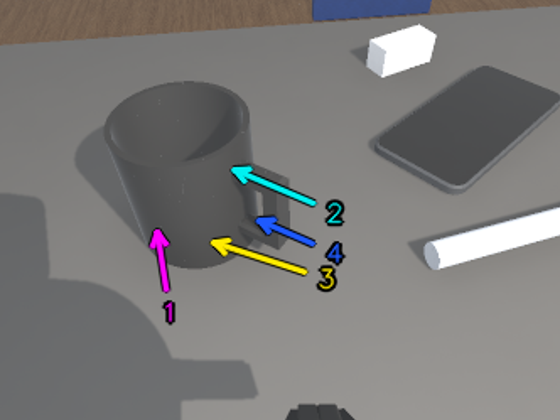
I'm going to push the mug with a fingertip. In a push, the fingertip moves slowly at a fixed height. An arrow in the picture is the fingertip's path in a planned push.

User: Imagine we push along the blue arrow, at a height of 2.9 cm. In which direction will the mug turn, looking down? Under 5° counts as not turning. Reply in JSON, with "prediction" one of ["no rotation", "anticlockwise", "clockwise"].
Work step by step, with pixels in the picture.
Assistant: The push goes from (312, 243) to (259, 220).
In the picture, it goes mostly left.
The center of mass is at (200, 189). Projected to the push's height, it's at (201, 194).
The push's line passes through the center of mass.
Pushing left, through the center of mass, slides it with almost no turn.
Answer: {"prediction": "no rotation"}
